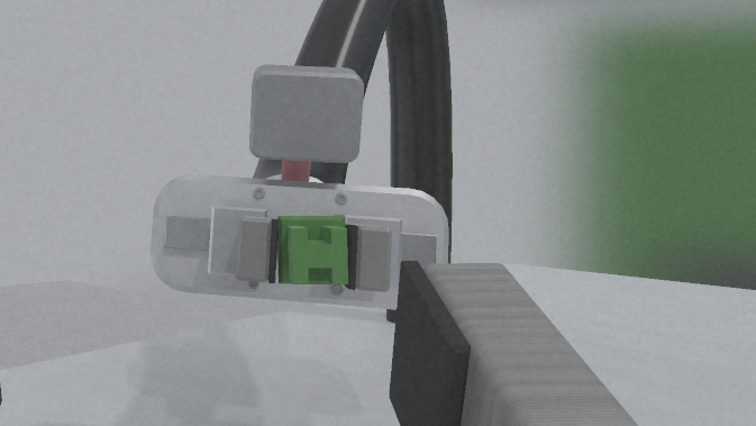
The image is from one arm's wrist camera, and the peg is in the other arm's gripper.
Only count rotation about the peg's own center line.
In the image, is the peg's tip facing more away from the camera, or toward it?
Toward

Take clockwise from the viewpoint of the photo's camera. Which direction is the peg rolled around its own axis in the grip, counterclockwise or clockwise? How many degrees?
Counterclockwise, 4°

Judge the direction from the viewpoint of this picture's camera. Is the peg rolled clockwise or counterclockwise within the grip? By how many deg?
Counterclockwise, 4°
